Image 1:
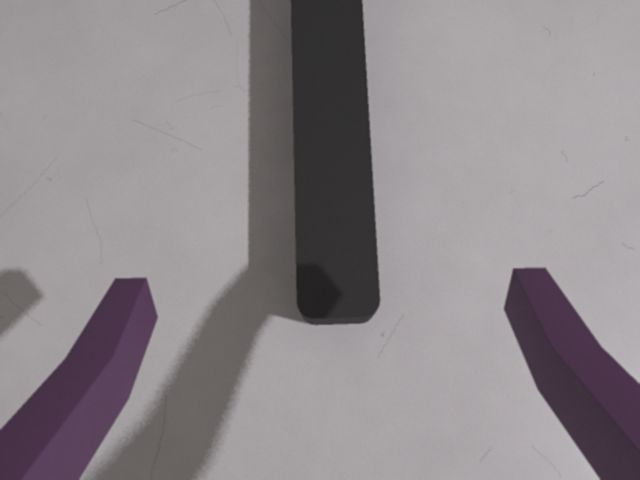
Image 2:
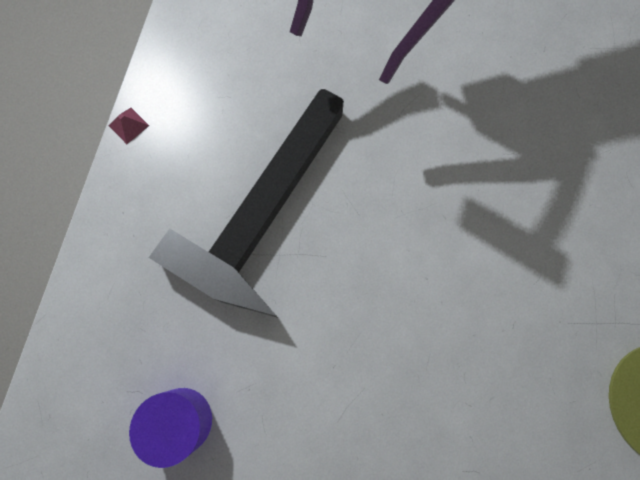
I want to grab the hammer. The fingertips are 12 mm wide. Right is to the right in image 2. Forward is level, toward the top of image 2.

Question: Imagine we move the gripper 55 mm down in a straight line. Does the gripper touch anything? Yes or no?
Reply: No
